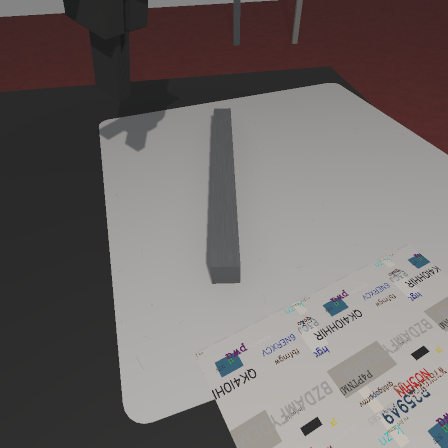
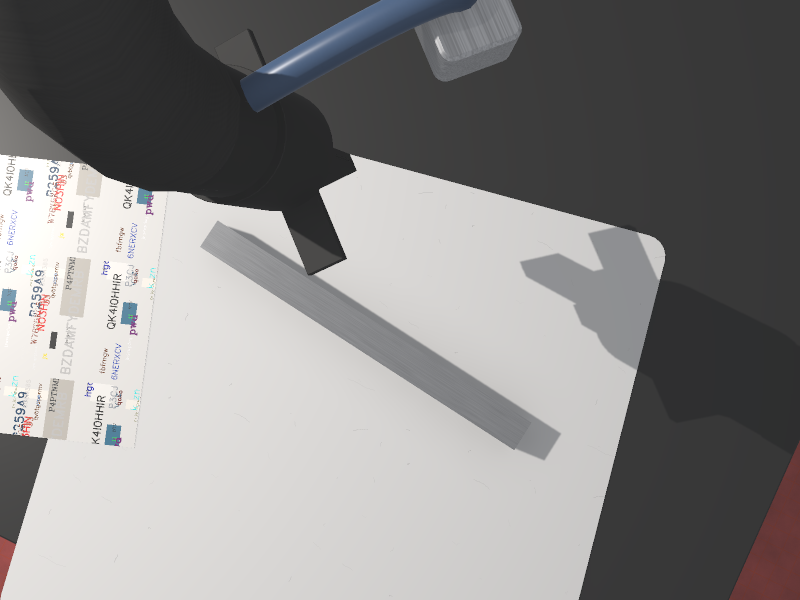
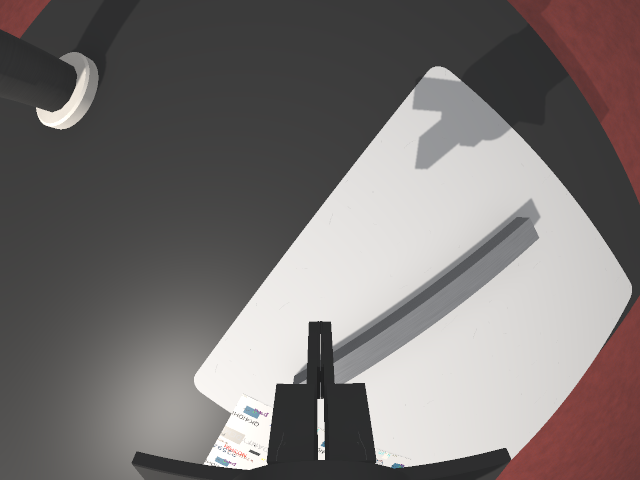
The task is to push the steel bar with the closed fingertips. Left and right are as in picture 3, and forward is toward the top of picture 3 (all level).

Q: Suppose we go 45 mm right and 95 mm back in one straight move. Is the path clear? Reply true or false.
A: true
